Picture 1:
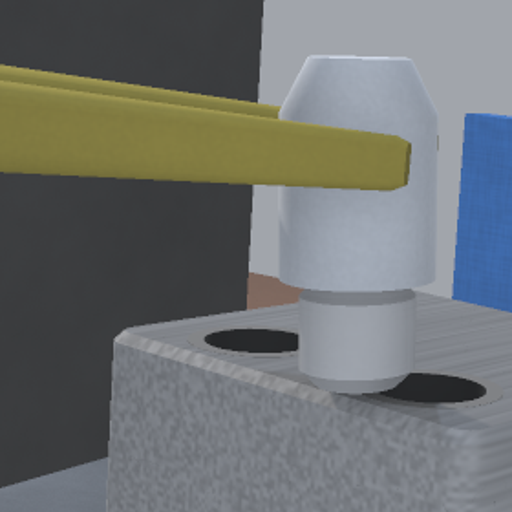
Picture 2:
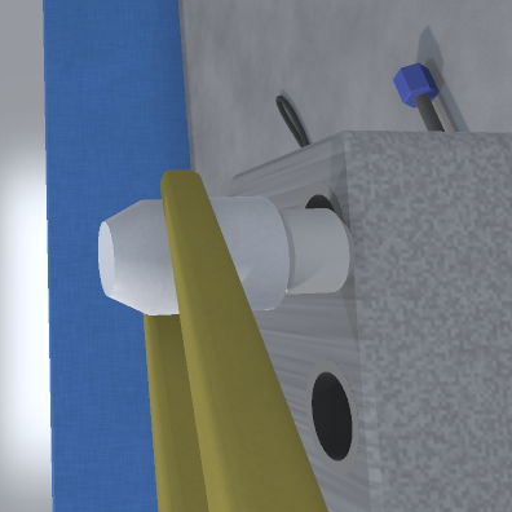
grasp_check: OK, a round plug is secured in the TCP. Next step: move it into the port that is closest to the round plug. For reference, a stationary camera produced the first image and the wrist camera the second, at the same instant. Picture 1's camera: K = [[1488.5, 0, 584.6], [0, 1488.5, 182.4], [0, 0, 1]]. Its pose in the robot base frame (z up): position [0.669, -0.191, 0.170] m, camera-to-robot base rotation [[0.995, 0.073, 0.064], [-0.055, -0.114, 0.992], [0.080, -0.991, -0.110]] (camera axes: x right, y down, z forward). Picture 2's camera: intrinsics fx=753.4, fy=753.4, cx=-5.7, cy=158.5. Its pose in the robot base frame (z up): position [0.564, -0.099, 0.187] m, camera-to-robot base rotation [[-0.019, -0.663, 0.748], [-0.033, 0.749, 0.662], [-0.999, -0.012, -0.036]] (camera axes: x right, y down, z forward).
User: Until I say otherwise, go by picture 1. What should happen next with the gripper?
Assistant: Tilt the round plug's tail end 3 deg right, pivoting on its tip. Shift the round plug 9 mm right and 6 mm farther from the camera. Then push it straight in.
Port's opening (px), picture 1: (428, 388)
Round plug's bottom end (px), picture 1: (357, 383)
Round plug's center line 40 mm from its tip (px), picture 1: (359, 76)
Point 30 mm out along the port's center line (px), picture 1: (443, 167)
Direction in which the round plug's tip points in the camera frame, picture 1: [-0.02, 0.99, 0.11]
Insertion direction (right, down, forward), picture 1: [-0.08, 0.99, 0.11]
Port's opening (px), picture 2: (319, 234)
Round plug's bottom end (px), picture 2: (338, 249)
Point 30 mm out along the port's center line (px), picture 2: (166, 233)
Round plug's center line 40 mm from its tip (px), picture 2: (119, 258)
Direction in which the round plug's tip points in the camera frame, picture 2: [1.00, -0.03, 0.07]
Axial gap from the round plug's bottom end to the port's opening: 2 mm
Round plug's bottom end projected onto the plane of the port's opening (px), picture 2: (347, 249)
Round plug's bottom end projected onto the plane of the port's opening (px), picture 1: (356, 395)
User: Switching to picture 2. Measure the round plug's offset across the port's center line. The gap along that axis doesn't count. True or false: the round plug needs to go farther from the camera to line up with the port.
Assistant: True
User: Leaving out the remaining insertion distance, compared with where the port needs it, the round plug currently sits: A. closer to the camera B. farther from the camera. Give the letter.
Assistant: A
